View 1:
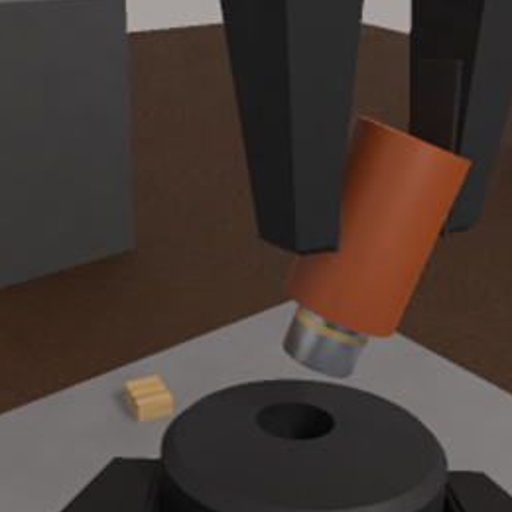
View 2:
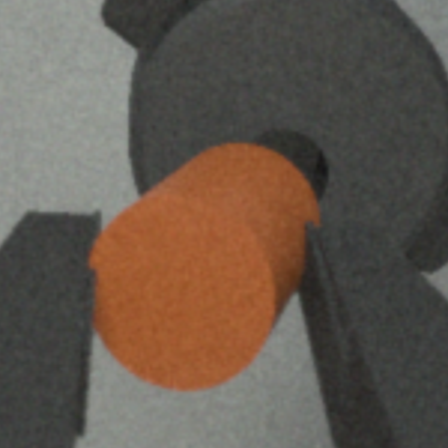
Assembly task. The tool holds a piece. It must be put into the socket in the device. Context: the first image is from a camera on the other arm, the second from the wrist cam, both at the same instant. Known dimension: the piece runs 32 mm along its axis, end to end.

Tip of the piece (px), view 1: x=316, y=359
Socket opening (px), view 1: x=295, y=420
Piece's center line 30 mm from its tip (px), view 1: x=405, y=155
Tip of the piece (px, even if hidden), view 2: x=256, y=206
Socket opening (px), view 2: x=281, y=175
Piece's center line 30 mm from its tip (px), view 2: x=186, y=284
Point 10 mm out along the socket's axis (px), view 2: x=291, y=209
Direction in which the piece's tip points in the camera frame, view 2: [0.23, 0.01, 0.97]
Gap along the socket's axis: 8 mm
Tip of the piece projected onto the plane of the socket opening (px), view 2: x=250, y=179
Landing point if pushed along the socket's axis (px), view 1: x=312, y=412
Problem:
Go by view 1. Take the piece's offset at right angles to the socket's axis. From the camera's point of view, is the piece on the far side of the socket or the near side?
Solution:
The far side
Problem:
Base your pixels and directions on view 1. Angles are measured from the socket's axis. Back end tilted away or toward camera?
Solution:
away
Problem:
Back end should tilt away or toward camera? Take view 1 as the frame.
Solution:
toward
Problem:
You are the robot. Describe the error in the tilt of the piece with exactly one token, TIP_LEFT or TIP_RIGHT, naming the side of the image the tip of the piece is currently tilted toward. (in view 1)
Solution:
TIP_LEFT
